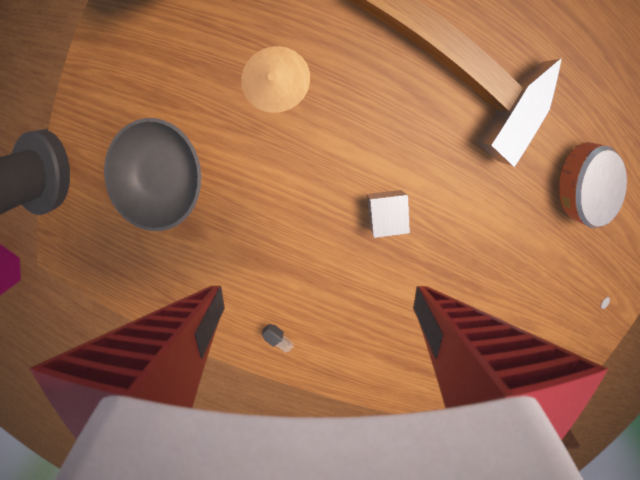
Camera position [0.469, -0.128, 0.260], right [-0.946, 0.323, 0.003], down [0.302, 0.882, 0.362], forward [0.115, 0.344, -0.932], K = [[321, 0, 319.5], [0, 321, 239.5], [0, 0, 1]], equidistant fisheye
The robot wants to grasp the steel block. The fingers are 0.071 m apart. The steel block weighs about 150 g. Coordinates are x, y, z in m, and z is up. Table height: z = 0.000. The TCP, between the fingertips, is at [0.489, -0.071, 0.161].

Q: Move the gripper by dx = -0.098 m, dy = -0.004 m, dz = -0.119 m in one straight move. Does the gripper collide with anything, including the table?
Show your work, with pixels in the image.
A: Path of the gripper's tip: [318, 299] to [446, 162]
Height above the table: 0.161 m to 0.042 m
Nothing is in the way.
Answer: No
